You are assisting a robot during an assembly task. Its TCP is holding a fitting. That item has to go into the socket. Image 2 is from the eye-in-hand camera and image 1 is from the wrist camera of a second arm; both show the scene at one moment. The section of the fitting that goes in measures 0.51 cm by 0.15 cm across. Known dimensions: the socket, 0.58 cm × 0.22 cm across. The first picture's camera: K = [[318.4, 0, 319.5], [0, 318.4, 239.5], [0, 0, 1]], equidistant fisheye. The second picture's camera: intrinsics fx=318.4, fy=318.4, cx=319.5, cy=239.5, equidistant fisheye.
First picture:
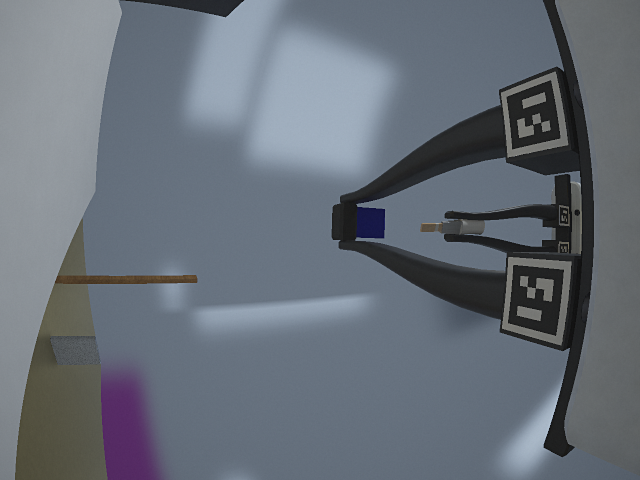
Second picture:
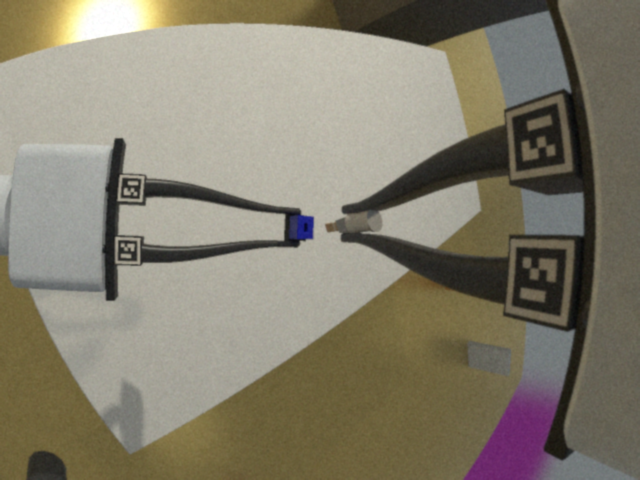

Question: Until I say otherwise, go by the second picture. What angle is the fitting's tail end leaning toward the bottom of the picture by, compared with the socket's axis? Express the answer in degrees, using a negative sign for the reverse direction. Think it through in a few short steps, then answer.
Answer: Leading end at [326, 228]
30 mm back along its center line: [354, 223]
If it were straight, that would be at [354, 227]
The difference has a component of 3.8 px toward the top of the picture
At about 2.16 px/mm, that's 3.8 / 2.16 = 1.8 mm
Its tail end leans asin(1.8 / 30) = 3° that way, so its leading end points toward the bottom of the picture
=> -3
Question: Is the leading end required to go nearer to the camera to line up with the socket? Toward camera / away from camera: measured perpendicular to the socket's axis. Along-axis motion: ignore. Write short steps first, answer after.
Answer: The second picture: leading end at [326, 228], socket at [305, 227]
The first picture: leading end at [421, 227], socket at [380, 224]
Let g be the gap along the axis, d the offset away from the second picture's camera, and s the offset downward in the second picture
s ≈ 0.8 mm
In the second picture it looks 11.5 mm out along the axis: 0.36 g + 0.93 d - 0.01 s = 11.5
In the first picture it looks 22.9 mm out along the axis: 0.89 g - 0.45 d - 0.01 s = 22.9
Solving: g = 26.8 mm, d = 2.0 mm
=> Yes
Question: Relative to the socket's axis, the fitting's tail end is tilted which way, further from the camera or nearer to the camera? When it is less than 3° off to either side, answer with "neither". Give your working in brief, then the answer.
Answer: If it were straight, the fitting would be seen about 25° from end-on
It's seen about 25° from end-on
Its tail end leans 25 - 25 = 0°
=> neither
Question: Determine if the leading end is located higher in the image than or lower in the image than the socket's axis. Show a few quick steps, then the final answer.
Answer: Leading end at [326, 228], socket at [305, 227]
Gap along the axis ≈ 26.8 mm
Pushed straight in, it lands at [308, 228]
Its miss has a component of 1.2 px toward the bottom of the picture
Scale that way ≈ 1.61 px/mm
Offset = 1.2 / 1.61 = 0.7 mm
=> Lower
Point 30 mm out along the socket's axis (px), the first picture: [428, 226]
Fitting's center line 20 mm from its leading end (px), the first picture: [448, 227]
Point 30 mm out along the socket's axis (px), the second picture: [326, 226]
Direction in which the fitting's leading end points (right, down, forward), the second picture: [-0.40, 0.04, 0.91]
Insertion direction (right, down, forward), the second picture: [-0.40, -0.02, 0.92]
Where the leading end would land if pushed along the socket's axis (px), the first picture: [378, 225]
